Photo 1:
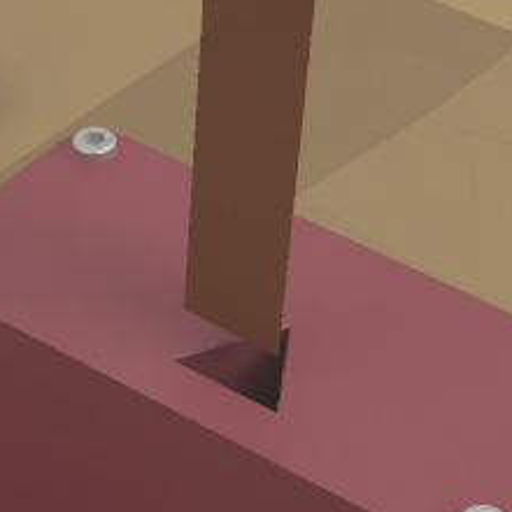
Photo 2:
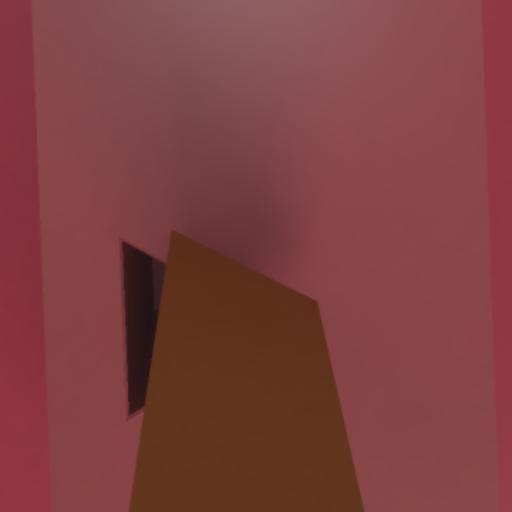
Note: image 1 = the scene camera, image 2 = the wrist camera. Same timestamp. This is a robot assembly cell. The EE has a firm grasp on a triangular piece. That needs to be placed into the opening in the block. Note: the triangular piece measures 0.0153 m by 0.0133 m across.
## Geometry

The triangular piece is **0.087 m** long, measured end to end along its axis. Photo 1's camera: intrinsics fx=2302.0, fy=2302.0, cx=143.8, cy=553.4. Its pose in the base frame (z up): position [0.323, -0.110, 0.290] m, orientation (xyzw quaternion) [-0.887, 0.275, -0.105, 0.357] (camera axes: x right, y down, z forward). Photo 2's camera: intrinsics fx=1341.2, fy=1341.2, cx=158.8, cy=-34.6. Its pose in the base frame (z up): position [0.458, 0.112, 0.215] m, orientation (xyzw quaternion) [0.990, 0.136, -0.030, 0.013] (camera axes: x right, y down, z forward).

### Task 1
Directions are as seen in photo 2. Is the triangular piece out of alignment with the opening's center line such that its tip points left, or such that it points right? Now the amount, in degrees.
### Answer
left, 1 deg
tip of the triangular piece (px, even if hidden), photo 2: [223, 304]
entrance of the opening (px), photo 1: [246, 364]
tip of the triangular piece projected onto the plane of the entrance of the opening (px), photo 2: [224, 295]
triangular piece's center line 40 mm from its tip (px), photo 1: [271, 70]
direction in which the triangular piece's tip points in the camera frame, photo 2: [0.05, -0.06, 1.00]
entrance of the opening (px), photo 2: [176, 328]

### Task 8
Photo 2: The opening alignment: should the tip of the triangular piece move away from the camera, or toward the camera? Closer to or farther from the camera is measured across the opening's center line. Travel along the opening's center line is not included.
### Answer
away

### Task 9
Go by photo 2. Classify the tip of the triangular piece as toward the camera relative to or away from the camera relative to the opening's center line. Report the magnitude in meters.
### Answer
toward, 0.004 m
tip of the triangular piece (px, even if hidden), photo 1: [249, 318]
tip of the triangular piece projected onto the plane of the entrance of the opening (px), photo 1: [248, 336]
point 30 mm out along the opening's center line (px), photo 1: [251, 183]
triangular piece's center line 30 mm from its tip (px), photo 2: [223, 434]
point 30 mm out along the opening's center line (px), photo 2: [156, 442]

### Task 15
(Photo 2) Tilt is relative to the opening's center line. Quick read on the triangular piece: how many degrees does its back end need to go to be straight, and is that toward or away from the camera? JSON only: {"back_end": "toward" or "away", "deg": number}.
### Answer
{"back_end": "toward", "deg": 2}

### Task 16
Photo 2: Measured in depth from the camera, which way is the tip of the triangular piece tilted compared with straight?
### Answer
Toward the camera

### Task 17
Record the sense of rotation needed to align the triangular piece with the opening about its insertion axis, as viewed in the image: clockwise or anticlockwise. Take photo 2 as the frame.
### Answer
clockwise

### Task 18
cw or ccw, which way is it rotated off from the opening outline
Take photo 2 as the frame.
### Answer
ccw
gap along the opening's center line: 0.003 m

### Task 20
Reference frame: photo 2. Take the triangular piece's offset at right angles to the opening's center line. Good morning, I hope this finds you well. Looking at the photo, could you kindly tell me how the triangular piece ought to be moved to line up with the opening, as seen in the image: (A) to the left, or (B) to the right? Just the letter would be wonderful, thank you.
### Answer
A

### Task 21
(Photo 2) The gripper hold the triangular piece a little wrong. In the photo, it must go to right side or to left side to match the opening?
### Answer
Left side
